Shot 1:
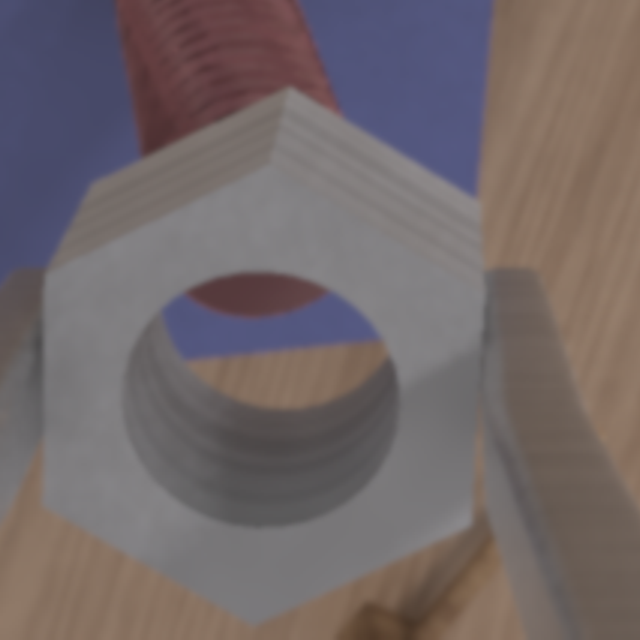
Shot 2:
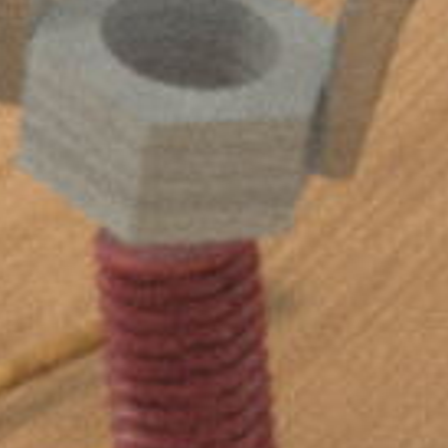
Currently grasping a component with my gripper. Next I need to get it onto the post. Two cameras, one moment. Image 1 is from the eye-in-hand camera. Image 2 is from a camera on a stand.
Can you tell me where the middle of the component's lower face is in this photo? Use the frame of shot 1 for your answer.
(282, 296)
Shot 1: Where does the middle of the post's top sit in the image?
(269, 229)
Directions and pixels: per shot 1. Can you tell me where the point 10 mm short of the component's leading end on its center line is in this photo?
(270, 354)
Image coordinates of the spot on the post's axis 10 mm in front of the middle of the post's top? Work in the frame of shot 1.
(288, 297)
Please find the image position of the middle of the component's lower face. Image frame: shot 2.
(170, 158)
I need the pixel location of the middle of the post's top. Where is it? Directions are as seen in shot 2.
(174, 229)
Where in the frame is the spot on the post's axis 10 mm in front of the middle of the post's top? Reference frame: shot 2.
(166, 150)
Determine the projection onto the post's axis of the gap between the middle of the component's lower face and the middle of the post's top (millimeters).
8.6
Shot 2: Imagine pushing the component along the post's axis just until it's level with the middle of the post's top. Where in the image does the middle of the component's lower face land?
(177, 226)
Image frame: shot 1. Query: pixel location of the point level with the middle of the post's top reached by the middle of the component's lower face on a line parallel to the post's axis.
(266, 238)
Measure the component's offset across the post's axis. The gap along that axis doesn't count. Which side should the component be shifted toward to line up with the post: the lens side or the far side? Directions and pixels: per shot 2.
the lens side
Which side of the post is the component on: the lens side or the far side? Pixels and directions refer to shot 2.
the far side
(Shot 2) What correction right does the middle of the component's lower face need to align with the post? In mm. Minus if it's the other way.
-0.4
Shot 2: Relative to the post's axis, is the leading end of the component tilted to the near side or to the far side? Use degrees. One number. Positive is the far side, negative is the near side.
13
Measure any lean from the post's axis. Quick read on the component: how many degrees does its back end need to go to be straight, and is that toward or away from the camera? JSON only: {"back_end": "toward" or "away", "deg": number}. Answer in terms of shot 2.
{"back_end": "away", "deg": 13}
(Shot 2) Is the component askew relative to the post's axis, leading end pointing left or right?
left
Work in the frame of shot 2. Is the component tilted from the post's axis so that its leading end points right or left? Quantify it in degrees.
12° left
